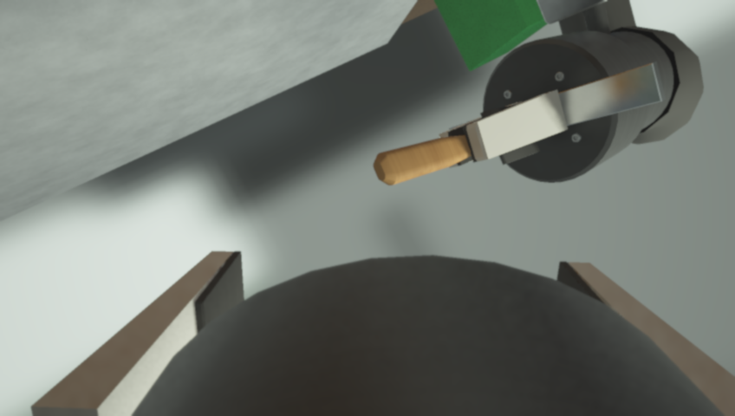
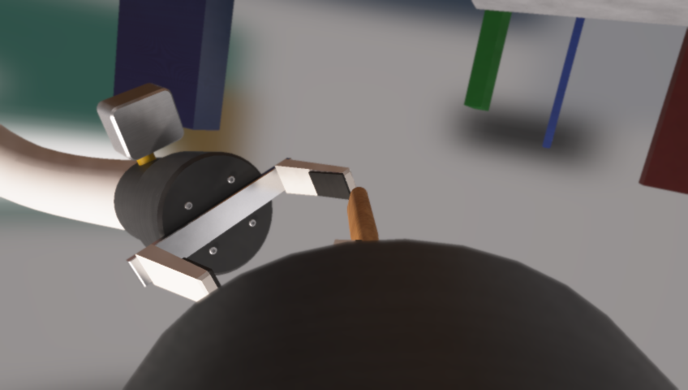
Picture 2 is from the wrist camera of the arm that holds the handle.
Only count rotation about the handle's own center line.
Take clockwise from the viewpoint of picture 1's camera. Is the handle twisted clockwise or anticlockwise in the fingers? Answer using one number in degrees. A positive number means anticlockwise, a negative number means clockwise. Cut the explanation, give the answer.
+11
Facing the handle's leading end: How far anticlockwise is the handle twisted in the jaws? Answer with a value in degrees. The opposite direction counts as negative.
+11
